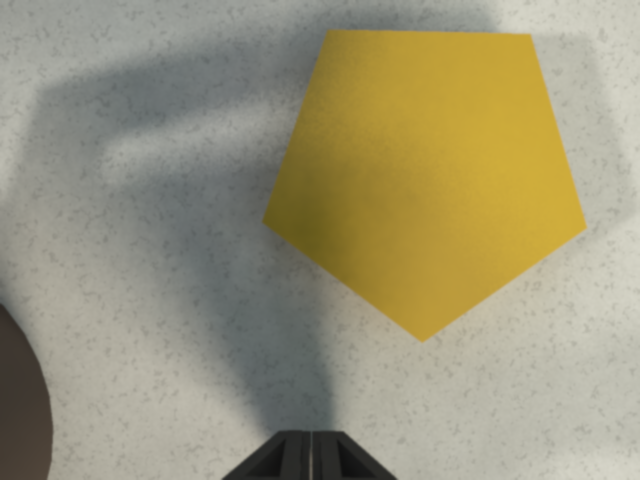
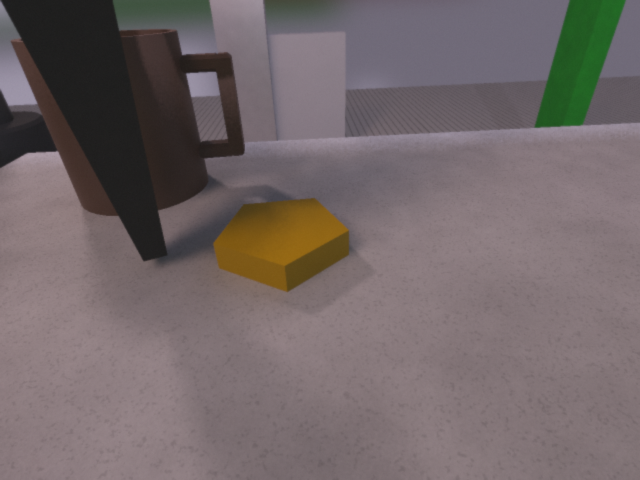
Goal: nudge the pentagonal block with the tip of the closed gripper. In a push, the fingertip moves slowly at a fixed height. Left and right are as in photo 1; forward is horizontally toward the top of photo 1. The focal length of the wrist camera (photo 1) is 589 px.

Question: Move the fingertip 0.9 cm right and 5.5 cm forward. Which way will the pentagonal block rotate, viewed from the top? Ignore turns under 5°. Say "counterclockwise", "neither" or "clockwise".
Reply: clockwise
